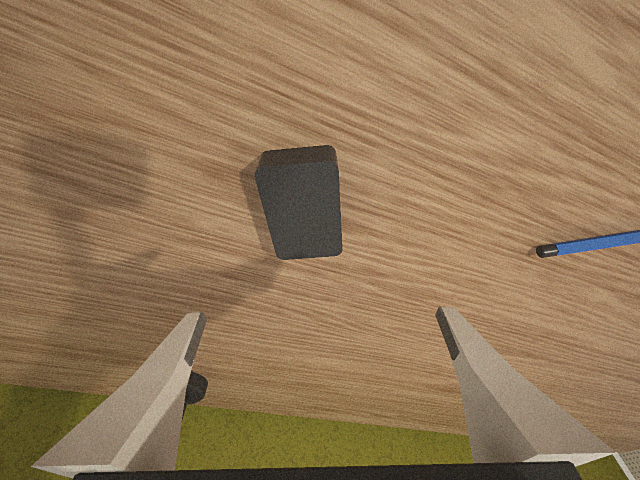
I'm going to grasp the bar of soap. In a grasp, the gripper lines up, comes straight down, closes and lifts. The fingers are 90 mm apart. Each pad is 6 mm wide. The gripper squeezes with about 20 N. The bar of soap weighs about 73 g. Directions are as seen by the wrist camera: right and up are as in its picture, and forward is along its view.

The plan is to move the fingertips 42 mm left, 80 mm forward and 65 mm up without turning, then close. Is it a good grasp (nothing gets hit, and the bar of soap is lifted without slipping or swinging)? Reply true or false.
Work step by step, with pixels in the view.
Open fingertips: [192, 187] and [325, 184]
Their height above the table: 8 mm
Way in: a finger hits the bar of soap at [327, 199].
Answer: false

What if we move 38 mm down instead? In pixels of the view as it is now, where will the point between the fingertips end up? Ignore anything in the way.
[321, 411]

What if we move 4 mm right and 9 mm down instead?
[332, 336]

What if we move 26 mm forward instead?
[320, 299]

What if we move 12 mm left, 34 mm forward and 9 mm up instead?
[297, 277]

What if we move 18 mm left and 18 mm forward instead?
[282, 302]

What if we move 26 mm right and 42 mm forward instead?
[368, 292]

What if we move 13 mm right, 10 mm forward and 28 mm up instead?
[352, 240]

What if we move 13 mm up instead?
[321, 280]
